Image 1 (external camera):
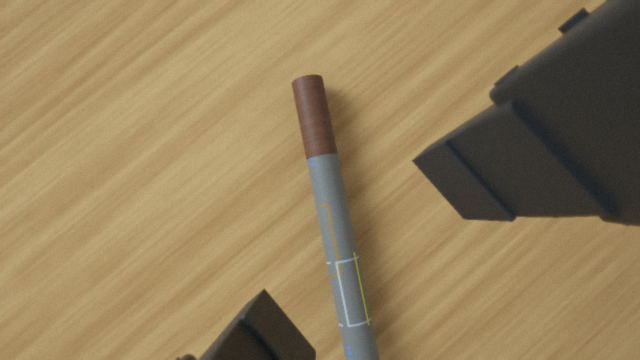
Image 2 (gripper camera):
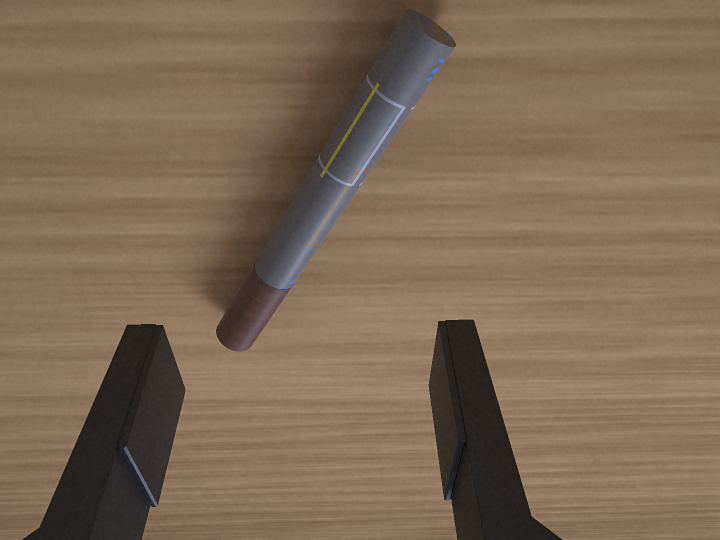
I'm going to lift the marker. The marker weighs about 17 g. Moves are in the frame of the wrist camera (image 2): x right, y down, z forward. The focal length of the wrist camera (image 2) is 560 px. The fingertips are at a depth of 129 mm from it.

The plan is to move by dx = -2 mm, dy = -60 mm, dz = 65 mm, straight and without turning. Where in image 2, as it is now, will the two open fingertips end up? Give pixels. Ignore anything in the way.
(231, 153) and (402, 152)

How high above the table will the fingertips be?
-11 mm

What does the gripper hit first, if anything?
The table
